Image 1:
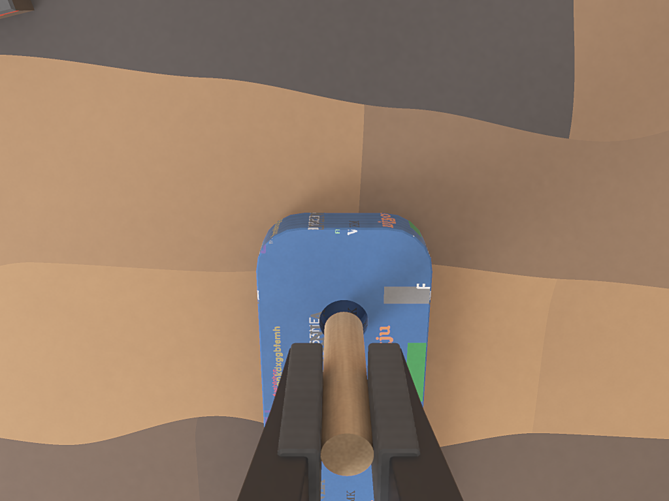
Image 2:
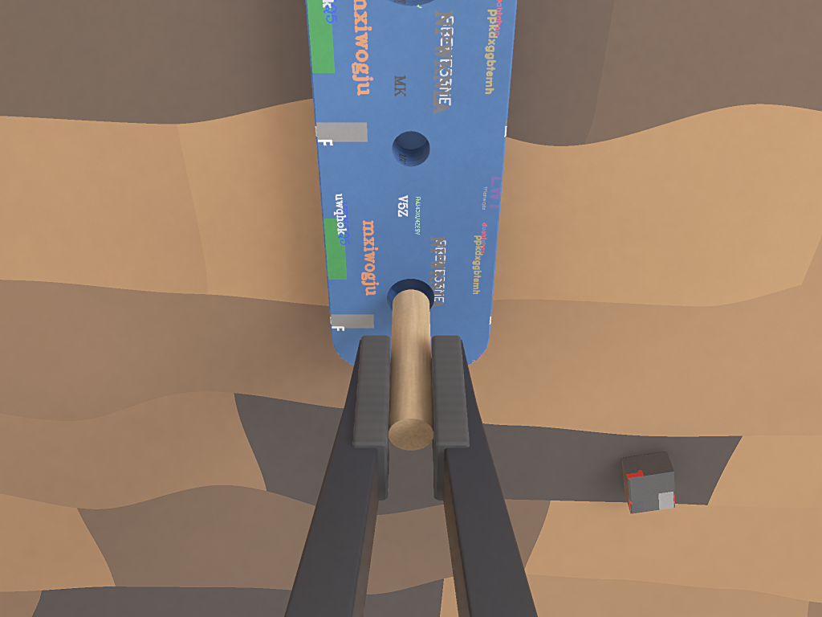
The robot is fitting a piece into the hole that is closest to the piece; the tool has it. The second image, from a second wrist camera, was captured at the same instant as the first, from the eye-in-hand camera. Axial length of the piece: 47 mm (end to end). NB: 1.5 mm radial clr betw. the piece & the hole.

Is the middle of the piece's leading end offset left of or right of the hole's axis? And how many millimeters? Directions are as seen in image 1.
0 mm
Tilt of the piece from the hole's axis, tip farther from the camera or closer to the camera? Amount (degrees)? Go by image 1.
0°
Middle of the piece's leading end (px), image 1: [343, 329]
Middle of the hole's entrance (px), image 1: [343, 322]
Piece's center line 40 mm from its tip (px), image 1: [346, 430]
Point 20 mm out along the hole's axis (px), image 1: [344, 364]
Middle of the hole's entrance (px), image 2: [410, 298]
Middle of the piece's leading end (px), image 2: [411, 304]
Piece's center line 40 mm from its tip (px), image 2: [411, 411]
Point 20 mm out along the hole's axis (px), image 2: [411, 345]
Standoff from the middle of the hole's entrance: 3 mm
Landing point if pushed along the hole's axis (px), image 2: [410, 297]
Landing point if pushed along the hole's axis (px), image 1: [343, 322]
